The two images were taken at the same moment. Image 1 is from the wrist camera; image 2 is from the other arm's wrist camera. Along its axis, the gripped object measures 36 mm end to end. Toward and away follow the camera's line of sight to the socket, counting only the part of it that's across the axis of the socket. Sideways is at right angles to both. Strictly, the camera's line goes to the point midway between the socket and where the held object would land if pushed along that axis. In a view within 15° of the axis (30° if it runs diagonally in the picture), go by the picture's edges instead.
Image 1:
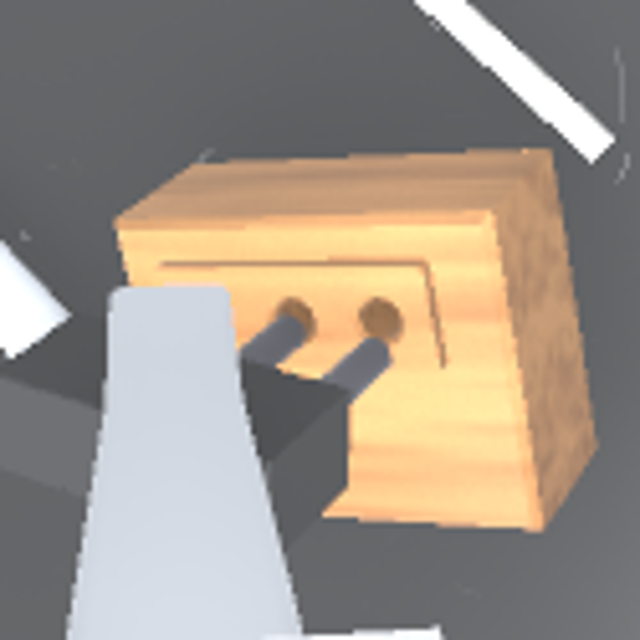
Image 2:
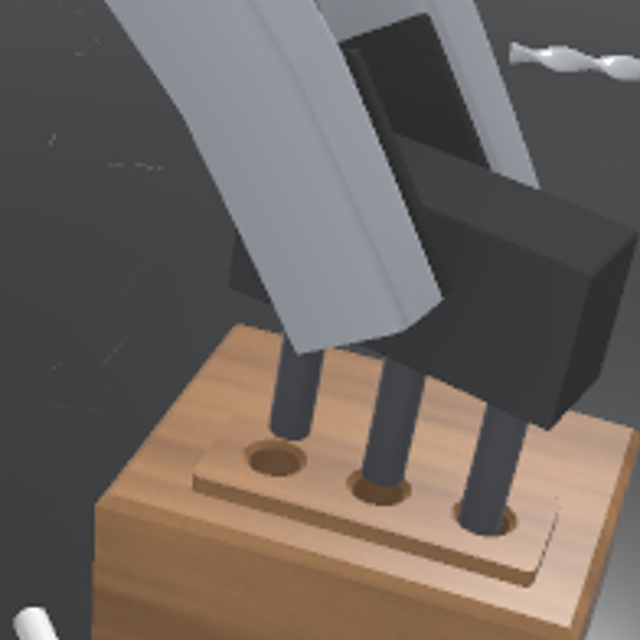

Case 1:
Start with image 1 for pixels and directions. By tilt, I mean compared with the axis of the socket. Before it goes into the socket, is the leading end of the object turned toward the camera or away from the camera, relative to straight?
toward
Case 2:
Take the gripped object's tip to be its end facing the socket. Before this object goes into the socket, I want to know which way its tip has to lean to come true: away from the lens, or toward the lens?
Away from the lens
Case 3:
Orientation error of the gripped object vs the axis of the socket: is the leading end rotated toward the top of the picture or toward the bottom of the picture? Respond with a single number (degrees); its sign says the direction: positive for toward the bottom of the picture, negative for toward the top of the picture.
2
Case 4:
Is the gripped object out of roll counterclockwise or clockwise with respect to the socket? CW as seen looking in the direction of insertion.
clockwise
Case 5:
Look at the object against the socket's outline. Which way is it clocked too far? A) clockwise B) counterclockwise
A
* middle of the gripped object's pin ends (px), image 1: [289, 332]
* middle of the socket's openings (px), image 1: [291, 320]
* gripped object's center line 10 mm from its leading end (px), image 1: [247, 366]
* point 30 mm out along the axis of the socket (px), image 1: [169, 432]
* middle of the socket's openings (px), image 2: [378, 486]
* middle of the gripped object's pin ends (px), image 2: [382, 473]
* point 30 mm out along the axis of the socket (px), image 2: [412, 239]
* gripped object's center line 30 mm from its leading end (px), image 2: [433, 230]
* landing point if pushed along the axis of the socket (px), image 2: [381, 481]
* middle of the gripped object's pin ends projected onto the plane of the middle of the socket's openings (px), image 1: [293, 328]
